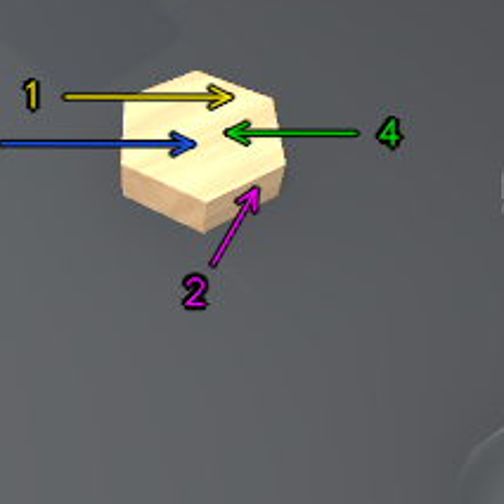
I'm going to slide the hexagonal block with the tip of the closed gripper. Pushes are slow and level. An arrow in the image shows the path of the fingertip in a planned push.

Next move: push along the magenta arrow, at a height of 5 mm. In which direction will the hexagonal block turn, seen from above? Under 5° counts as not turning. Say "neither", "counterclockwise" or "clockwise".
counterclockwise
